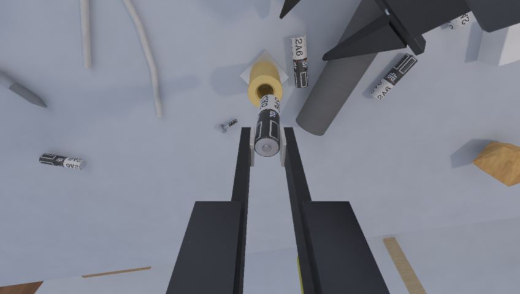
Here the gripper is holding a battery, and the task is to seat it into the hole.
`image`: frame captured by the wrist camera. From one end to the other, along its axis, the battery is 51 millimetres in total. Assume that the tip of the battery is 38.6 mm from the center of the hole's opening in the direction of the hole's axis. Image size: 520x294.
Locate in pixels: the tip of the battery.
(269, 103)
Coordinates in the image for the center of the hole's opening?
(265, 93)
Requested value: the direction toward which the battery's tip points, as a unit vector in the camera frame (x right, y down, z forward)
[0.07, -0.64, 0.77]
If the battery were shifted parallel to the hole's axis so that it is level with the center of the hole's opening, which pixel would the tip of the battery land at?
(267, 85)
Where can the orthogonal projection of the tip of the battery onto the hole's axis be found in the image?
(266, 111)
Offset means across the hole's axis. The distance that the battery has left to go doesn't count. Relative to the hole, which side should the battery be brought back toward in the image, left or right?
Left
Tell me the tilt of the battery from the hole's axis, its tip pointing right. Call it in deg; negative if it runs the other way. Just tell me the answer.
4
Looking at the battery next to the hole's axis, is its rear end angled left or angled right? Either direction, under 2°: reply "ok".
left
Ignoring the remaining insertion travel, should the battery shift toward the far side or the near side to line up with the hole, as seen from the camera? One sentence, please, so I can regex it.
It should shift toward the far side.
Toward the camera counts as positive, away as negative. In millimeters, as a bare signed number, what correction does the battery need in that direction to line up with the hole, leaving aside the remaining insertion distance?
-6.3
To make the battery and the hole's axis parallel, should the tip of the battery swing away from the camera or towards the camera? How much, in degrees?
away, 5°
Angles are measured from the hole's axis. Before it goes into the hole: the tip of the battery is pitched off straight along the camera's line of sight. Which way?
Toward the lens
